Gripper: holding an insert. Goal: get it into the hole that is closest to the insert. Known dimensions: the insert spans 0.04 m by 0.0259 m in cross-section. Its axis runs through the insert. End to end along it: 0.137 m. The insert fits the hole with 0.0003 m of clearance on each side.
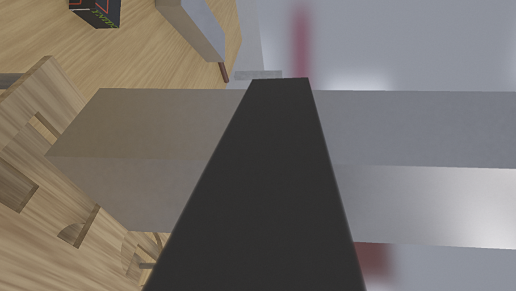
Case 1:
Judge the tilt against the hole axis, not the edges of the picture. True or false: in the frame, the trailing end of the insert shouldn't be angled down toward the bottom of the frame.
True
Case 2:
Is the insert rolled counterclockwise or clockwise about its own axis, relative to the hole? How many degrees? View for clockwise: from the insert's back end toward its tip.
0°
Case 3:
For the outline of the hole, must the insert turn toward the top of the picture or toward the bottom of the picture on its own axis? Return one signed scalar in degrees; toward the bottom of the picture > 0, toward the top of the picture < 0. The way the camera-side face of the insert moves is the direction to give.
0
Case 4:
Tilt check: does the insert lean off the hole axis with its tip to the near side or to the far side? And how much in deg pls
far side, 1°
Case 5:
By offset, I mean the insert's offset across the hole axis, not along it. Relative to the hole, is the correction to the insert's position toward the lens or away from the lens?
Away from the lens
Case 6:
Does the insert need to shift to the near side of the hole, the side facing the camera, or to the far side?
far
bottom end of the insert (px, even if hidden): (112, 165)
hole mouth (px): (59, 185)
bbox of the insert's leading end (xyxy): [44, 92, 153, 227]
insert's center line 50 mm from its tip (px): (269, 170)
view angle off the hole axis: 47°
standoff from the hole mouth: 18.9 mm
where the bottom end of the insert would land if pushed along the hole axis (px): (56, 165)
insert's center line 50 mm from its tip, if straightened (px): (269, 165)
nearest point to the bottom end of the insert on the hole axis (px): (115, 186)
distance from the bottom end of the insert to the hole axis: 6.8 mm
